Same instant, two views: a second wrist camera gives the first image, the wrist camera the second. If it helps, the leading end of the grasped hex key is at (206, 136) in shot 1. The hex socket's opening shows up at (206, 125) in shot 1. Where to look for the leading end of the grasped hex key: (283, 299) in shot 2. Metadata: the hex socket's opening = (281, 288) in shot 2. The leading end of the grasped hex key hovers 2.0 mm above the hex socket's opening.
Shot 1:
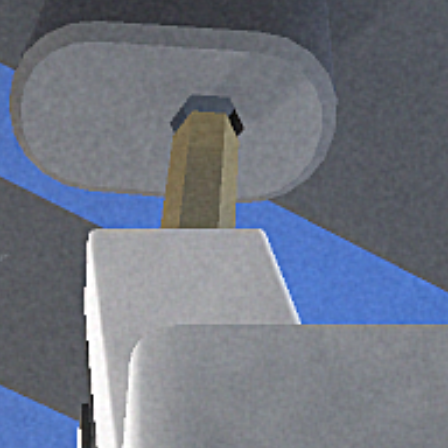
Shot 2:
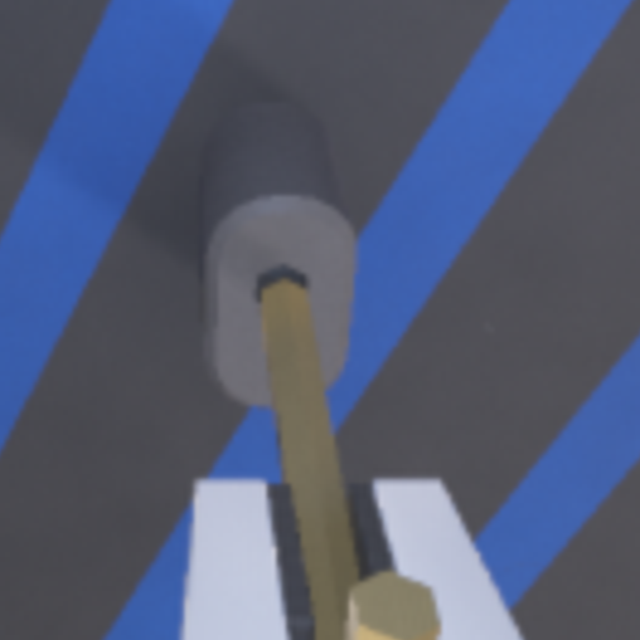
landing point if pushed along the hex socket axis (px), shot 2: (281, 288)
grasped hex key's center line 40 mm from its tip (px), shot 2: (327, 588)
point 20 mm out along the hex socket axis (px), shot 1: (195, 249)
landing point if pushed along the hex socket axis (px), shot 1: (206, 125)
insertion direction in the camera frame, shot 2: [0.00, -0.52, 0.85]
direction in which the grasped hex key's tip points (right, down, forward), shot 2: [0.00, -0.52, 0.85]
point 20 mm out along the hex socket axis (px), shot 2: (299, 409)
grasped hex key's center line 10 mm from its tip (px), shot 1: (200, 195)
